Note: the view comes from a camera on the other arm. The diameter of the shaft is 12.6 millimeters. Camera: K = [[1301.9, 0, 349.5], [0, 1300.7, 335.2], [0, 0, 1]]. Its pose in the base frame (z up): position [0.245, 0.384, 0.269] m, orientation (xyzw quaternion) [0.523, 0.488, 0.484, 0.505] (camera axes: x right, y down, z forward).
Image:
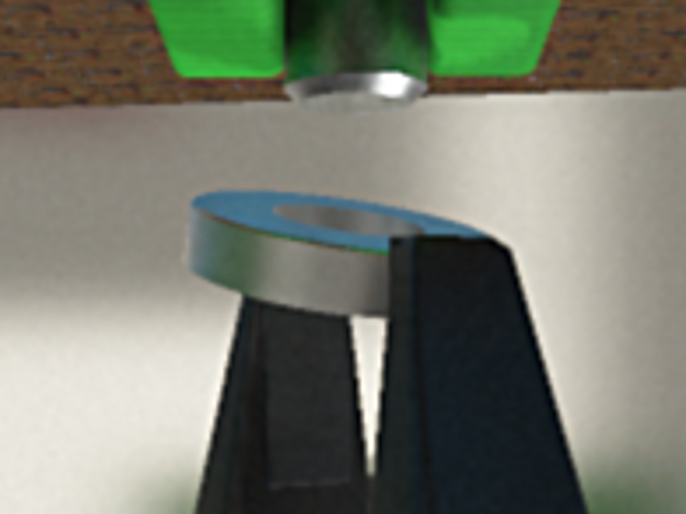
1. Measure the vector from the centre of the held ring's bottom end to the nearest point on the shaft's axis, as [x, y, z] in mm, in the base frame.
[3.9, 0.6, 0.0]
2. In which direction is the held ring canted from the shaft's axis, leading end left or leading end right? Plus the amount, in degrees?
right, 9 degrees
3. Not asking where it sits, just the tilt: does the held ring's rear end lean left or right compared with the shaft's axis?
left
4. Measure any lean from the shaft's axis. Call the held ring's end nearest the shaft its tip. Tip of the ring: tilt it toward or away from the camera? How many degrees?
Away, 15°
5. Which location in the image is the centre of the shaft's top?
(356, 104)
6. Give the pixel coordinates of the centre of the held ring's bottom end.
(348, 219)
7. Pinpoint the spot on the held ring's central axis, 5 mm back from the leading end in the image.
(340, 276)
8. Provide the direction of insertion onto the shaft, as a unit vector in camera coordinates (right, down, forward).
[-0.01, -1.00, 0.02]
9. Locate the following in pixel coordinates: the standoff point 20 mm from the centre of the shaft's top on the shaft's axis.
(359, 330)
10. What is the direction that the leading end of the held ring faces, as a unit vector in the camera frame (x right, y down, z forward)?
[0.14, -0.96, -0.23]
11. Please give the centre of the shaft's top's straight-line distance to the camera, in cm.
11.7 cm
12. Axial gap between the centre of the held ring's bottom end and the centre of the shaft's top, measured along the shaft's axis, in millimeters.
10.7 mm
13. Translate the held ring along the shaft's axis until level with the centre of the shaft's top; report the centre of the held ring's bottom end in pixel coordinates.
(347, 95)
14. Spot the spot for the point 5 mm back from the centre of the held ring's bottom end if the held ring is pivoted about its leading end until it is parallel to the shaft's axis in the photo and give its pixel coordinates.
(349, 278)
